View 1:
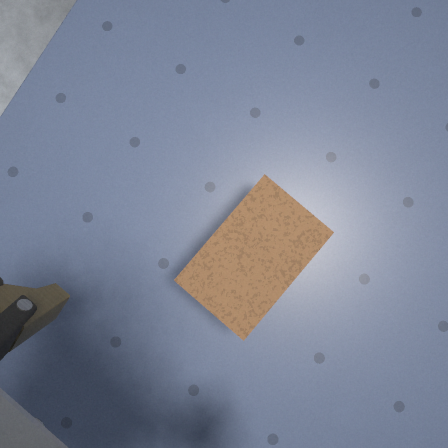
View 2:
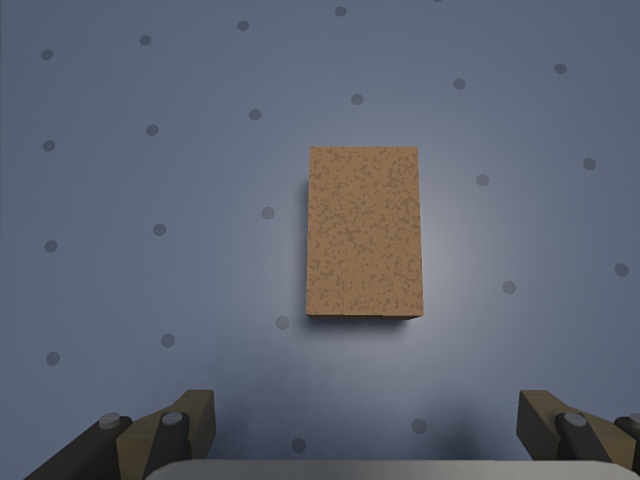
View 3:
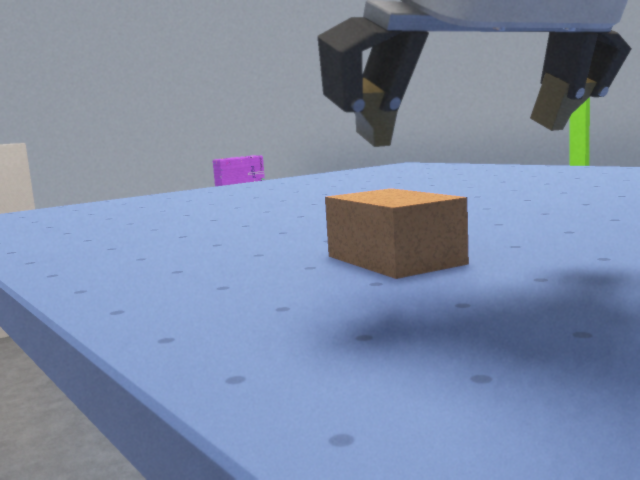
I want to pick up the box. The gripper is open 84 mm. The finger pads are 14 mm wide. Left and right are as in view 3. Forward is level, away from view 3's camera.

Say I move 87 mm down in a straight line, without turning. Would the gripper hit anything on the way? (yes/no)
yes
